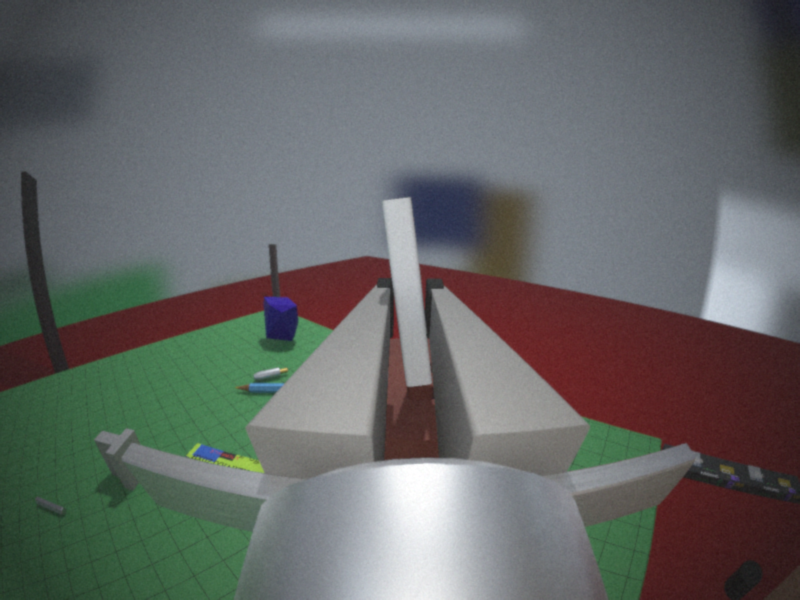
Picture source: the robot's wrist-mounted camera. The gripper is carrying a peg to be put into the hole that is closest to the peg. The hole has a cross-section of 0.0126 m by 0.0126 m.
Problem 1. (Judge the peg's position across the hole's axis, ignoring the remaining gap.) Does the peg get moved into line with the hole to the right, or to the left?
right
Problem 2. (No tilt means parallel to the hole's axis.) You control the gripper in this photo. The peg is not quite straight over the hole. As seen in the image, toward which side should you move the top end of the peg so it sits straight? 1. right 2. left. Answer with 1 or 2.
1
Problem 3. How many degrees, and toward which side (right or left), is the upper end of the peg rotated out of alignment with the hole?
7.9° to the left
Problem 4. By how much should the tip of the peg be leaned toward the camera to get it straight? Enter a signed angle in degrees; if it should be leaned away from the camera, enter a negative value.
-3.2°
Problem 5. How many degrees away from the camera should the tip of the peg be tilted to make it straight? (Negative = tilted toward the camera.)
3.2°
